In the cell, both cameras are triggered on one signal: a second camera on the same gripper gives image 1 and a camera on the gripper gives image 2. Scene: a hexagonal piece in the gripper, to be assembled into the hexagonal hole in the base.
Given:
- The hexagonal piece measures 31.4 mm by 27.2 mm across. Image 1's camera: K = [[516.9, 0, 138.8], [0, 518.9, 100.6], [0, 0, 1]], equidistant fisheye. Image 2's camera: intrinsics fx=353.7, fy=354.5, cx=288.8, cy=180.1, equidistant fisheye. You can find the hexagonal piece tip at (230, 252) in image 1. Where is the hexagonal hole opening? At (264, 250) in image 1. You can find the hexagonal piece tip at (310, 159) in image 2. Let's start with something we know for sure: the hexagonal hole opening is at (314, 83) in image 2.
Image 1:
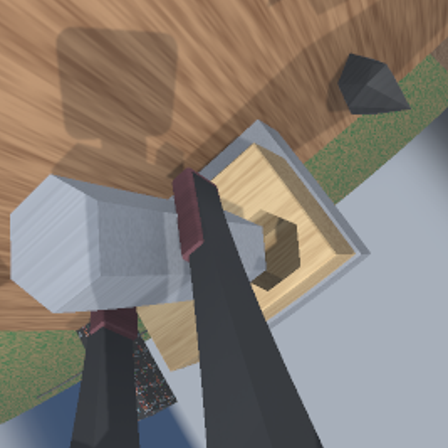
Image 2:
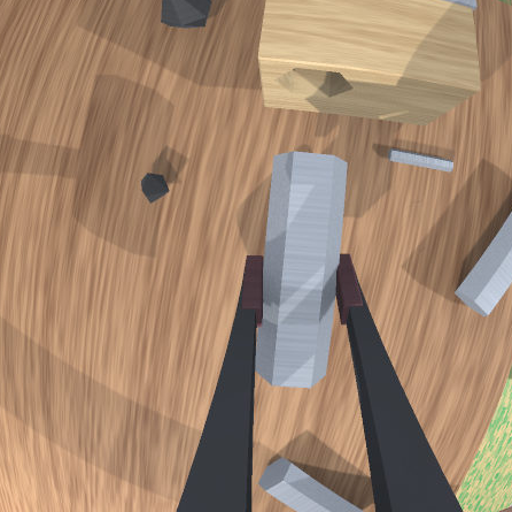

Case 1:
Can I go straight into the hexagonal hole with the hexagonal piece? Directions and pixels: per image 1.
Yes. It's lined up and straight, so guide it straight in.
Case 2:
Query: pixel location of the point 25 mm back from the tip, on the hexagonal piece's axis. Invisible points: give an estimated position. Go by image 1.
(198, 251)
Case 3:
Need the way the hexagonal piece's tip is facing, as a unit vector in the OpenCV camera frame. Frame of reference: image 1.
[0.57, 0.26, 0.78]
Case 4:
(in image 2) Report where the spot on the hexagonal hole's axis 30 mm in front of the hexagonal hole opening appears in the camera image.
(308, 149)
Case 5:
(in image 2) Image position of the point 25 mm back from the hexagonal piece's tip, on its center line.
(305, 218)
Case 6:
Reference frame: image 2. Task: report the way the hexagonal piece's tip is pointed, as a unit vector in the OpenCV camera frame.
[0.09, -0.99, 0.10]
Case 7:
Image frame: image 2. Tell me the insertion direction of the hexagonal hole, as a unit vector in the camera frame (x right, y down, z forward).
[0.09, -0.99, 0.11]
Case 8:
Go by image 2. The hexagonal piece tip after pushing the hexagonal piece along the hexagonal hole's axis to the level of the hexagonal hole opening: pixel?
(316, 83)
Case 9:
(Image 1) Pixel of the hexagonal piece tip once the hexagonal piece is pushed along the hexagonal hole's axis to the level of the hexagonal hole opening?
(262, 252)
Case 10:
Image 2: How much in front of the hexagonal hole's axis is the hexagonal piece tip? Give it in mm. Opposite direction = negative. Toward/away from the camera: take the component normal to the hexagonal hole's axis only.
0.5
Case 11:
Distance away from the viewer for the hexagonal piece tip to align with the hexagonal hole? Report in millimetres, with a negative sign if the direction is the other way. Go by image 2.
0.5
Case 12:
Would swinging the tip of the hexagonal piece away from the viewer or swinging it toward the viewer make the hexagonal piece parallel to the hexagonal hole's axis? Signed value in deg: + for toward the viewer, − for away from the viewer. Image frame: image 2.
0
